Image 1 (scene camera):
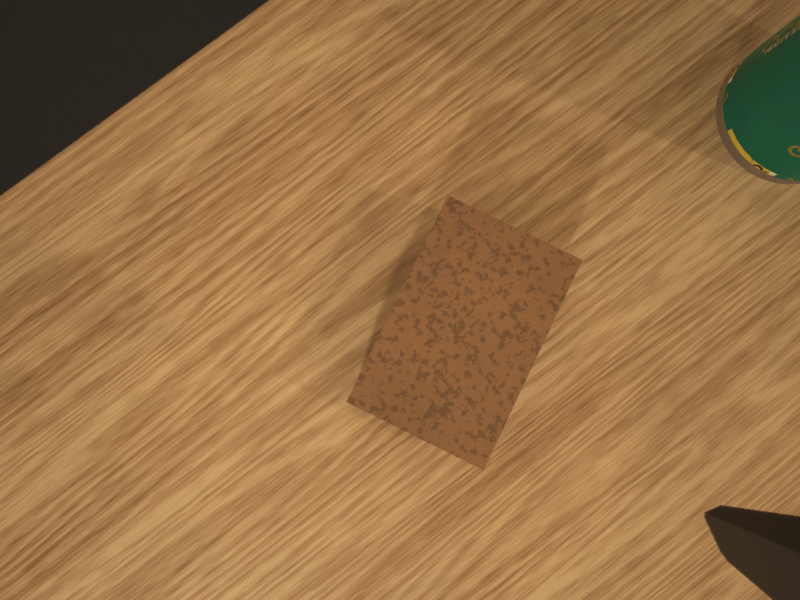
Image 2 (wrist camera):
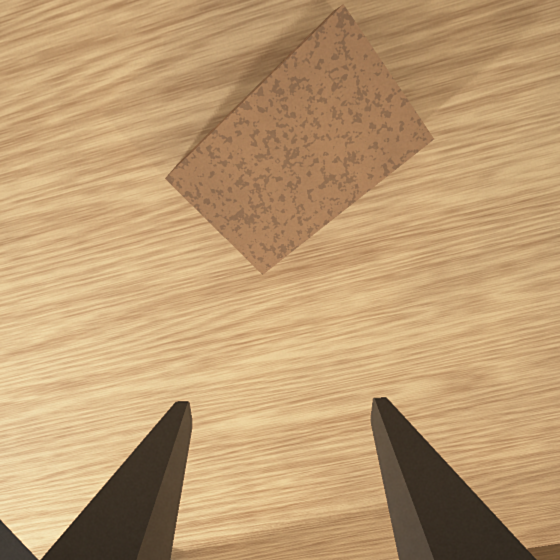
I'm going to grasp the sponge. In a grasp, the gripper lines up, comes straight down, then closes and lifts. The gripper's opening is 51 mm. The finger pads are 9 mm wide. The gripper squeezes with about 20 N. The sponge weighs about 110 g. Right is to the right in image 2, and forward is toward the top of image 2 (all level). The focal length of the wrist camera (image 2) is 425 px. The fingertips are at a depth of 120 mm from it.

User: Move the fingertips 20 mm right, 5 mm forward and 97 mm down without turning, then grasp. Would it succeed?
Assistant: No.
